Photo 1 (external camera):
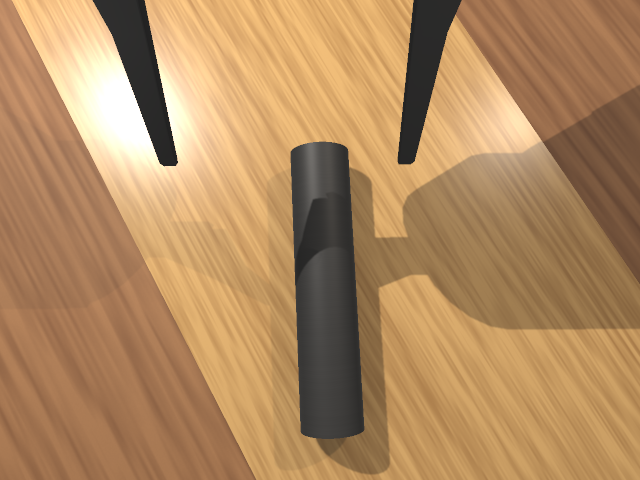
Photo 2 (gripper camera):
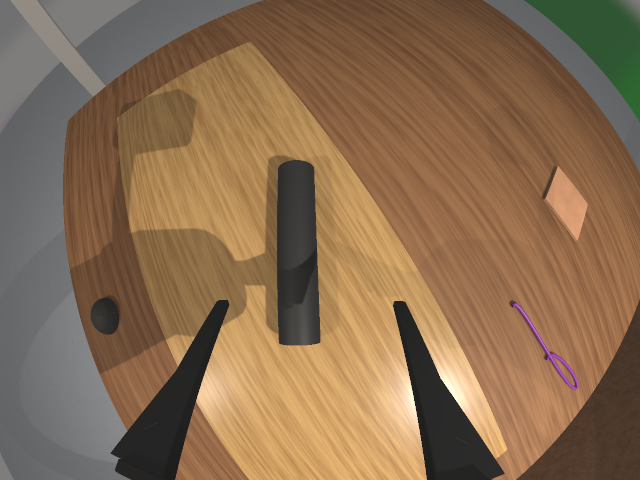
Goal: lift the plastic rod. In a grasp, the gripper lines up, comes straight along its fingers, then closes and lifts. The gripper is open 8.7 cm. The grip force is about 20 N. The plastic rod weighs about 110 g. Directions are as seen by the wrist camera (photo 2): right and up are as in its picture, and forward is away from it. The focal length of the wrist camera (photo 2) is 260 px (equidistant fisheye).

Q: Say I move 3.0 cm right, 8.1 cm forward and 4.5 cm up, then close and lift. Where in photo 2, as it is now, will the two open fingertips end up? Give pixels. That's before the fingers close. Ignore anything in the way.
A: (296, 225) and (401, 224)

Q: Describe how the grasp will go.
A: A finger hits the plastic rod on the way in.

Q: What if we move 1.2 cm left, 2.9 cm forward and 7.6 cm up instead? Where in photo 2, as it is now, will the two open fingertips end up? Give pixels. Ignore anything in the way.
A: (227, 174) and (361, 170)

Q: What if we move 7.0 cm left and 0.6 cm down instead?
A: (131, 302) and (258, 315)

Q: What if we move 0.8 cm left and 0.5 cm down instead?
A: (215, 310) and (377, 313)

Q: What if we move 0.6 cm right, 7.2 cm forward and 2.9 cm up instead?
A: (265, 245) and (376, 245)
